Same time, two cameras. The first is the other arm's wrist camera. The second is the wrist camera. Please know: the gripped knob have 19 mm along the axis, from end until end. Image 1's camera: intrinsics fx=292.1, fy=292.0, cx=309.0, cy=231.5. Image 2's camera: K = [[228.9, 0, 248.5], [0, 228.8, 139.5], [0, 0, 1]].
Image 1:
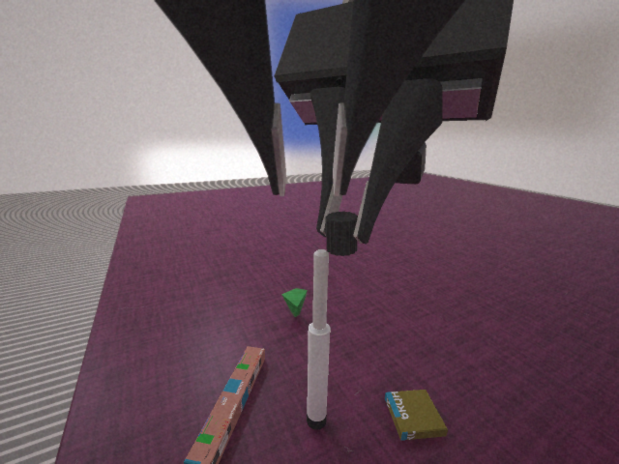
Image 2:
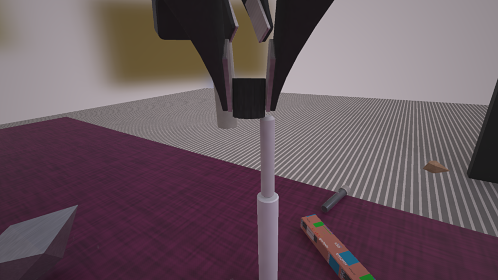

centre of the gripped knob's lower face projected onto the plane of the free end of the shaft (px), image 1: (341, 251)
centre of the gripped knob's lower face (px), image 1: (341, 249)
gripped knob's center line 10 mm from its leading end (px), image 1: (341, 231)
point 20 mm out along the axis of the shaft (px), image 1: (322, 215)
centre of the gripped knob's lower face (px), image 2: (248, 116)
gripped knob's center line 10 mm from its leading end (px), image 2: (248, 96)
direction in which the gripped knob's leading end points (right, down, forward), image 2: [0.00, 0.96, 0.28]
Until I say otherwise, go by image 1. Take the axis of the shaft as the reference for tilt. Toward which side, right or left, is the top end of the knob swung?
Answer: left
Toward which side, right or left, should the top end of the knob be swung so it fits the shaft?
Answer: right
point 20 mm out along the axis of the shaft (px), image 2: (267, 76)
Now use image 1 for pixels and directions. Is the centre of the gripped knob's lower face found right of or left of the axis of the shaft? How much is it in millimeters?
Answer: 10.8 mm right
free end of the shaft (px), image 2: (267, 115)
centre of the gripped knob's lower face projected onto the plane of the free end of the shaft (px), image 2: (248, 118)
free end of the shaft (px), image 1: (321, 250)
